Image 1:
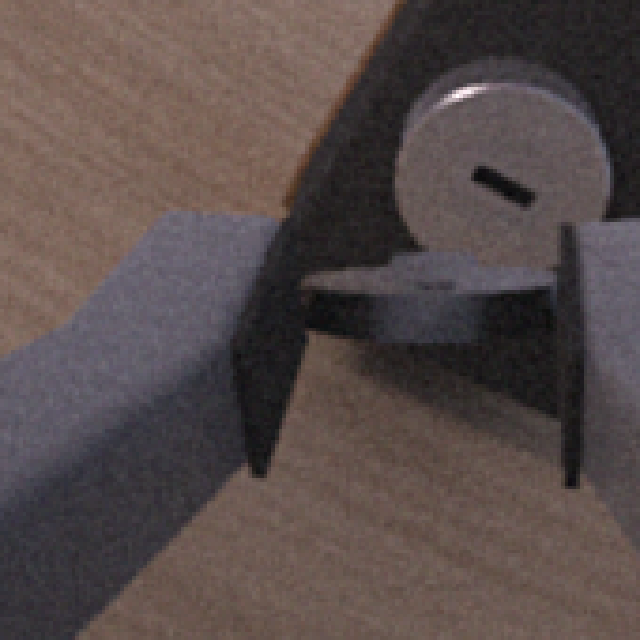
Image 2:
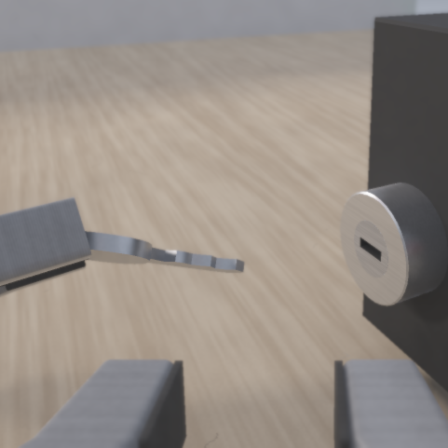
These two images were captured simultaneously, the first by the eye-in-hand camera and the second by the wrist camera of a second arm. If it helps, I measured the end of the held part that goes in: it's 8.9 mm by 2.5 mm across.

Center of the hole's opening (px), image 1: (503, 186)
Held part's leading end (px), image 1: (436, 263)
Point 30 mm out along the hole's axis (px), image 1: (510, 289)
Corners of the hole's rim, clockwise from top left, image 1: (479, 162), (537, 193), (526, 210), (469, 178)
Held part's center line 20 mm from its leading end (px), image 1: (435, 283)
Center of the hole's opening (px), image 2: (370, 249)
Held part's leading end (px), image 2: (242, 267)
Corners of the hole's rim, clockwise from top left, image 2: (360, 236), (381, 251), (381, 261), (360, 246)
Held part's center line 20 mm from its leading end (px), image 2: (159, 256)
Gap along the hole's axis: 31.4 mm
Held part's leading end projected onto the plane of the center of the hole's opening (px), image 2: (350, 237)
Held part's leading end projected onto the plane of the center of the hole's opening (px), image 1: (444, 159)
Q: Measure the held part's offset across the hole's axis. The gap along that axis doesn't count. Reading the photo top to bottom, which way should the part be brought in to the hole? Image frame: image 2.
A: Toward the bottom
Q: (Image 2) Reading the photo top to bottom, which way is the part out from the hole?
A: Toward the top
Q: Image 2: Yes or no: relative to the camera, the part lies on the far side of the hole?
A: Yes
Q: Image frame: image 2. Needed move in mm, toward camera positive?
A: 7.8 mm
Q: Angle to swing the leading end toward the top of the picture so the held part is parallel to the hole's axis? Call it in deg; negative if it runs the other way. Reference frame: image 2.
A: 22
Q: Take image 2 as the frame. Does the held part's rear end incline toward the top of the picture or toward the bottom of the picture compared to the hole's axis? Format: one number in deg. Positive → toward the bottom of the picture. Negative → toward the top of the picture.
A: -22
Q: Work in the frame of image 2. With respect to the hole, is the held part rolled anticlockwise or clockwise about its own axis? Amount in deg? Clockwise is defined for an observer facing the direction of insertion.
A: 32° anticlockwise
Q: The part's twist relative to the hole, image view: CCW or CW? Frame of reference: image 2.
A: CCW
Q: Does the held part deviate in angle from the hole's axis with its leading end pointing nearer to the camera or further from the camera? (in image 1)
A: Further
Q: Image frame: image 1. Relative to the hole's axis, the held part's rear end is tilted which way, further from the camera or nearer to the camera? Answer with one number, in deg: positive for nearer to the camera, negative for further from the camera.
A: 22
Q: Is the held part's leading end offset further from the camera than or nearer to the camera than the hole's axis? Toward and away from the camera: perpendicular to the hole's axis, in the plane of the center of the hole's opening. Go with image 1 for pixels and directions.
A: Nearer
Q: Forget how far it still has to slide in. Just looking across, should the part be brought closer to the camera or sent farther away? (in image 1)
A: farther away
